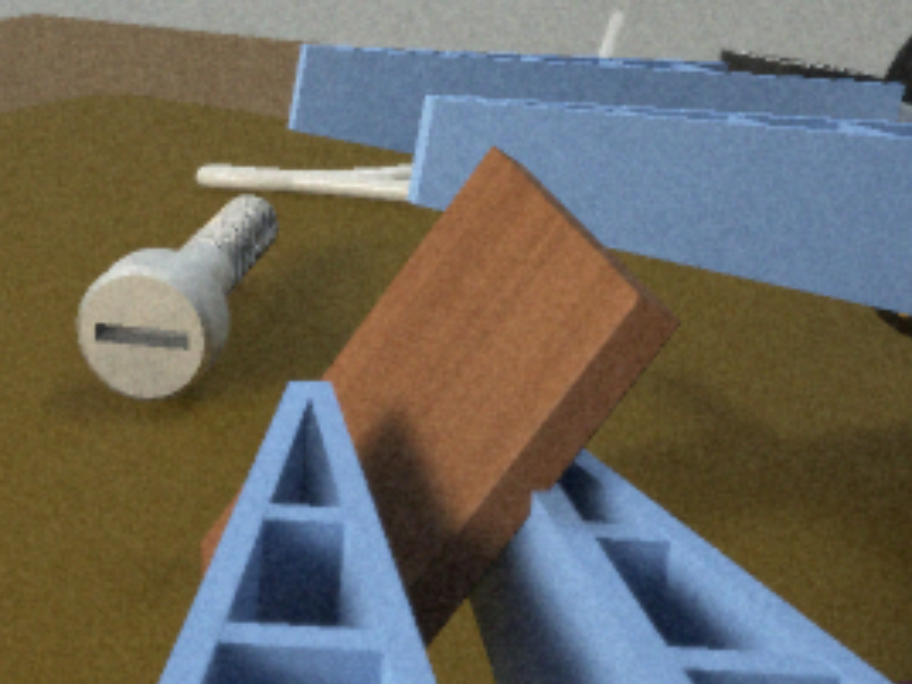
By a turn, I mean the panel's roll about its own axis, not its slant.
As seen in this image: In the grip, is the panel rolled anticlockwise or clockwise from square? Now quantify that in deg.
30° clockwise
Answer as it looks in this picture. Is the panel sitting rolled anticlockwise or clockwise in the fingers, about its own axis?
Clockwise
